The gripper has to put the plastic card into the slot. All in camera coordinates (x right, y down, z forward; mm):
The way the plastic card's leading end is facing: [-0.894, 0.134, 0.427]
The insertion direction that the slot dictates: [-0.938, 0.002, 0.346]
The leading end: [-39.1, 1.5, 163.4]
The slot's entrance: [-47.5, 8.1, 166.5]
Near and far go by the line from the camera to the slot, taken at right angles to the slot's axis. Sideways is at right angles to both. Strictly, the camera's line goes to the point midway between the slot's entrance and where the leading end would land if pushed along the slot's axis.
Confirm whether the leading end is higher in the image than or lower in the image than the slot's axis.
higher
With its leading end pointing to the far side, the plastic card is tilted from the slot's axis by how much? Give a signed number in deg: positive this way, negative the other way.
5
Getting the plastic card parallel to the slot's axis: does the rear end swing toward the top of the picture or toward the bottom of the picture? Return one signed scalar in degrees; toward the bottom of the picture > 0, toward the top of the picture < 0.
7
